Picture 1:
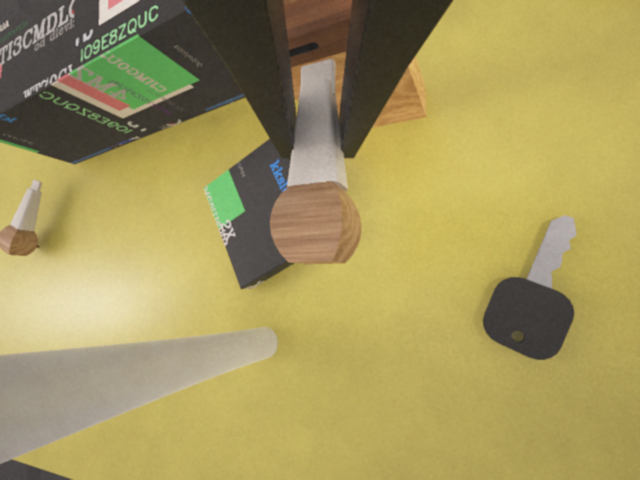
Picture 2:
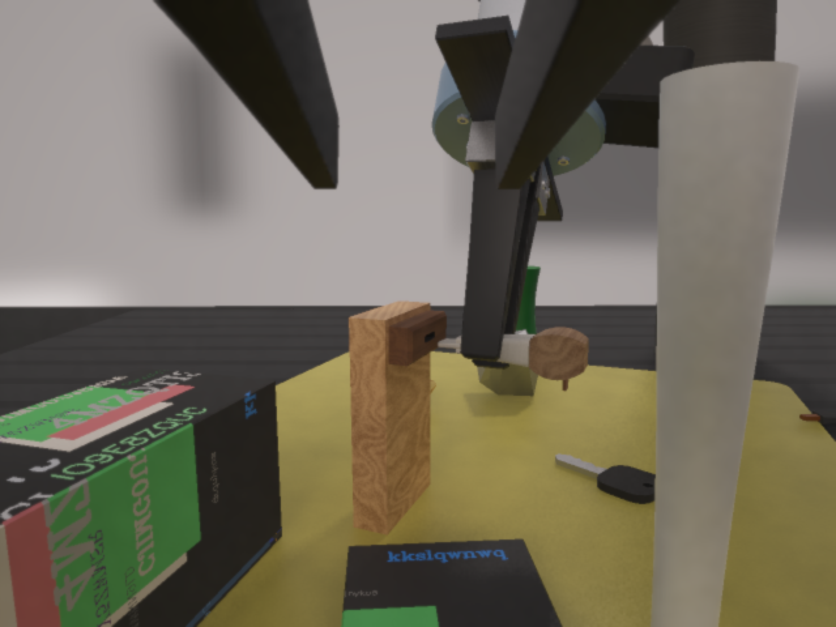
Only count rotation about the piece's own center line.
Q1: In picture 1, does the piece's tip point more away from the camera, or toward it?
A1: away

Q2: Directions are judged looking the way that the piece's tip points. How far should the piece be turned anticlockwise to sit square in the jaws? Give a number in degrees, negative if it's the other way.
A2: -22.8

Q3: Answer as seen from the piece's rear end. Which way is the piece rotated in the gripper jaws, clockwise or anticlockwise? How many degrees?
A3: anticlockwise, 22.8°
